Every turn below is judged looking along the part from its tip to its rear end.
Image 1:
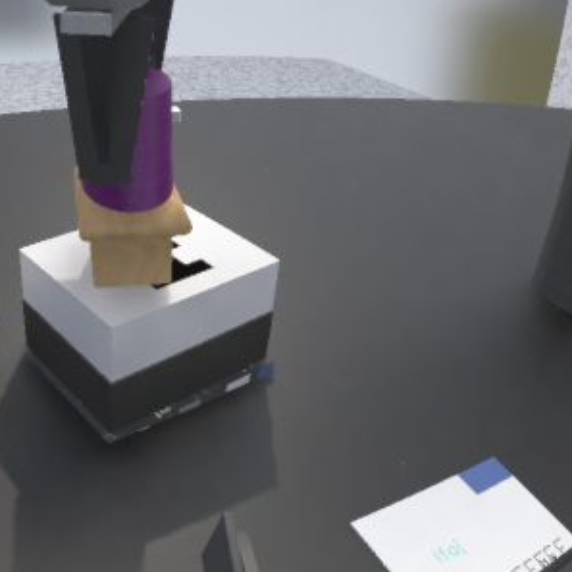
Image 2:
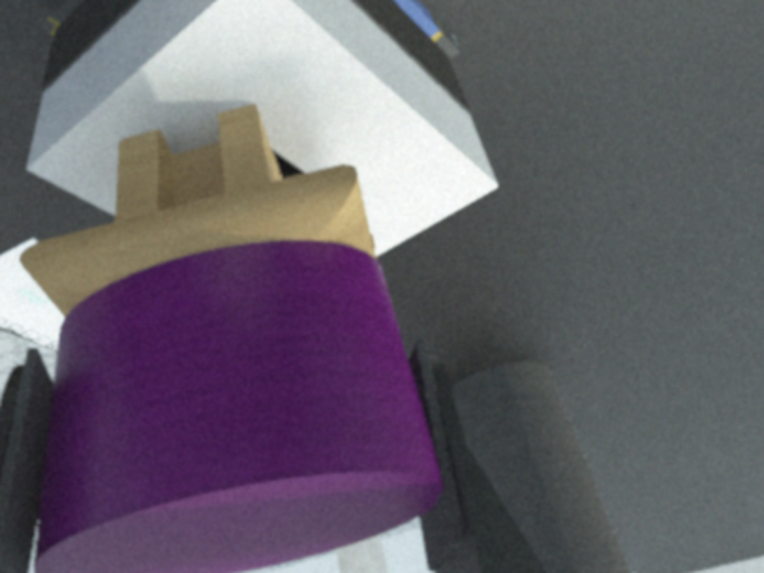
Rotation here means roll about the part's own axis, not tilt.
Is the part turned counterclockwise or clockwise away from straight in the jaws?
clockwise
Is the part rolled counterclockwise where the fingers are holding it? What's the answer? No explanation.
no
